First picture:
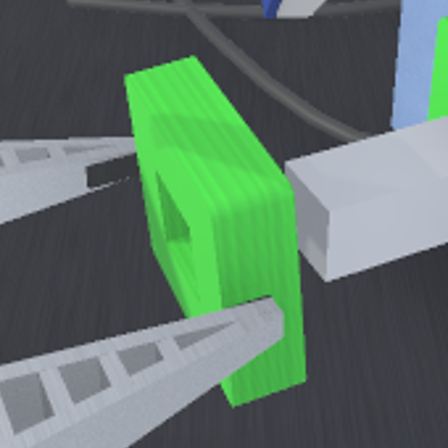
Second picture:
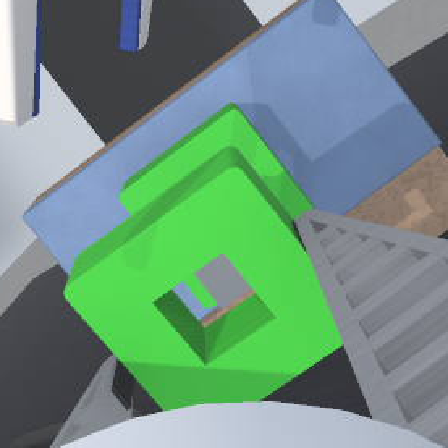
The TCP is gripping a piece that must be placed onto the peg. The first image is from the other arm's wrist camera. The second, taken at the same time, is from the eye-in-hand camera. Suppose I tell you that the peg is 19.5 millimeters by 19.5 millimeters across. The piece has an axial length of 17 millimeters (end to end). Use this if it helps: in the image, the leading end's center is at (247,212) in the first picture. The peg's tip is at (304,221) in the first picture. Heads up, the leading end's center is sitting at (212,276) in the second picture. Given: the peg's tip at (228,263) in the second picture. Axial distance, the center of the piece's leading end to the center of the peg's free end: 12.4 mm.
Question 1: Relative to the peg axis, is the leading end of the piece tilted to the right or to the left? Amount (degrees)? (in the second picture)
right, 1 deg
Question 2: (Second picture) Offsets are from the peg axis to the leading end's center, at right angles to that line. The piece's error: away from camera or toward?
Toward the camera.
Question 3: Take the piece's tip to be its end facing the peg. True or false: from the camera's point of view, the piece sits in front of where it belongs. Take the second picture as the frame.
True
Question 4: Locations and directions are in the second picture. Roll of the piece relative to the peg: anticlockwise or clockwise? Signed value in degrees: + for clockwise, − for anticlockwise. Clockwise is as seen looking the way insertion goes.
0
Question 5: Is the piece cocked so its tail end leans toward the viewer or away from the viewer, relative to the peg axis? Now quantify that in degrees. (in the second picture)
away, 6 deg
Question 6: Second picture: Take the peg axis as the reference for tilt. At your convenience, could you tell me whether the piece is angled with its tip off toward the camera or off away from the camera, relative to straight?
Toward
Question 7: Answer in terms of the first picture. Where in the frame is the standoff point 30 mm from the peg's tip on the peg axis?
(180,259)
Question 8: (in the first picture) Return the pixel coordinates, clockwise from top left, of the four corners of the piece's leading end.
(192,51), (294,186), (307,386), (214,231)
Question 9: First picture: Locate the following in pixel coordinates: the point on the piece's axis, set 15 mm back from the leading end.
(183,233)
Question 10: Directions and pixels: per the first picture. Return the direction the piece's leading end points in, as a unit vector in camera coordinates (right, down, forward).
[0.95, -0.26, 0.19]
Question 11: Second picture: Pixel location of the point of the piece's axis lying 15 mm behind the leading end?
(213,306)
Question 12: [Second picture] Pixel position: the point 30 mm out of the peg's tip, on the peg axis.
(235,310)
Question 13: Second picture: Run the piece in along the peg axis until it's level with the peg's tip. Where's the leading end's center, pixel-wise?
(210,259)
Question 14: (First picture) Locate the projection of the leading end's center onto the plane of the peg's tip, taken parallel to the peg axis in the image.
(297,197)
